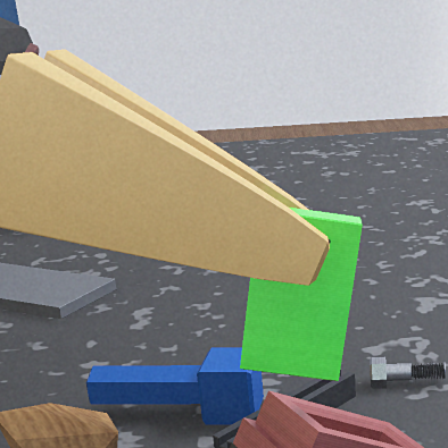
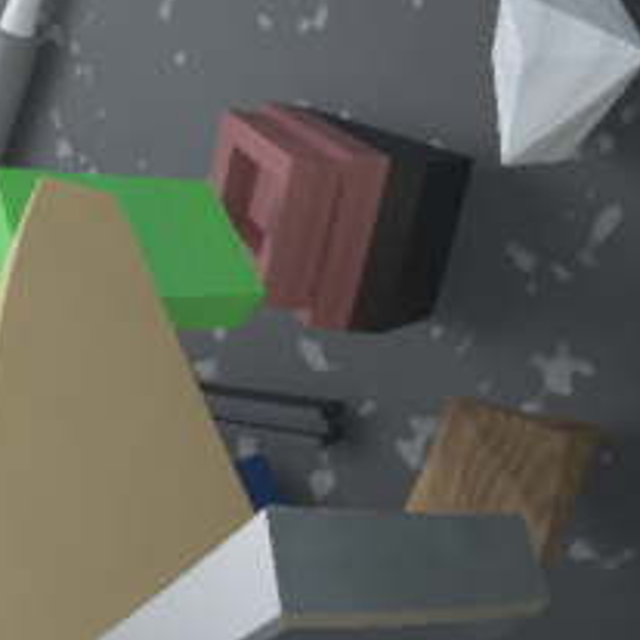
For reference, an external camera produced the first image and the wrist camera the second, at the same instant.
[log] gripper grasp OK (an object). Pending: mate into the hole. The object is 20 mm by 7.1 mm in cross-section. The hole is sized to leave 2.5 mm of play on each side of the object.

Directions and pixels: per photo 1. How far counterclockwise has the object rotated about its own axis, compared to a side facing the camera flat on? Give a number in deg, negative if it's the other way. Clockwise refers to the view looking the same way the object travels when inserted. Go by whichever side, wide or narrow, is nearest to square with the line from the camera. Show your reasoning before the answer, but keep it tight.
Across its tip, its midline runs from (240, 363) to (337, 375)
Square to the camera, that would run from (240, 363) to (337, 376)
So it's rolled about 1° counterclockwise
Answer: 1
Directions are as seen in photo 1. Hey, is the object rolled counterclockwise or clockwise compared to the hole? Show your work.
Across its tip, its midline runs from (240, 363) to (337, 375)
Matched to the hole, that would run from (245, 372) to (331, 367)
So it's rolled about 29° clockwise
Answer: Clockwise
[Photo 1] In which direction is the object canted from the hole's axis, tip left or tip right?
Right
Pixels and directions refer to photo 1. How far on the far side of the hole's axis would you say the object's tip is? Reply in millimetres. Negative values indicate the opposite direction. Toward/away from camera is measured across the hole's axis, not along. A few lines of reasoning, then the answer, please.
Photo 1: tip at (289, 369), hole at (357, 426)
Photo 2: tip at (226, 251), hole at (239, 198)
Let g be the gap along the axis, d the offset away from photo 1's camera, and s the offset to the right in photo 1
s ≈ -17.9 mm
In photo 1 it looks 5.2 mm out along the axis: 0.98 g + 0.2 d + 0.01 s = 5.2
In photo 2 it looks 7.4 mm across the axis (down is positive): 0.62 d - 0.78 s = 7.4
Solving: g = 7.6 mm, d = -10.6 mm
Answer: -10.6
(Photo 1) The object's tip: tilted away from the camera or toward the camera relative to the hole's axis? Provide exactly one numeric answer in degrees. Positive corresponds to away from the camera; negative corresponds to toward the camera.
11
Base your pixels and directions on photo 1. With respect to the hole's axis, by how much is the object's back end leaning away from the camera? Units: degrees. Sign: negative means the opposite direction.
-11
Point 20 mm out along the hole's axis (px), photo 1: (393, 342)
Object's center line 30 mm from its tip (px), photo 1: (308, 226)
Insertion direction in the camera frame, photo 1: [-0.39, 0.91, 0.15]
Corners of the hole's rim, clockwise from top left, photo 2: (226, 142), (273, 183), (254, 262), (211, 210)
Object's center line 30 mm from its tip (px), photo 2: (19, 248)
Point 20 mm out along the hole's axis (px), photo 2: (115, 182)
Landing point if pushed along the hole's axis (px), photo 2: (278, 256)
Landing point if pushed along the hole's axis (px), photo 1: (275, 403)
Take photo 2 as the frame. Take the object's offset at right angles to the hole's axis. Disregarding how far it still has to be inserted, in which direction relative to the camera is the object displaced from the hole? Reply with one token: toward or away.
toward
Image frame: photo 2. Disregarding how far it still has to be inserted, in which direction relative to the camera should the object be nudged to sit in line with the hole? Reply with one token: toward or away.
away
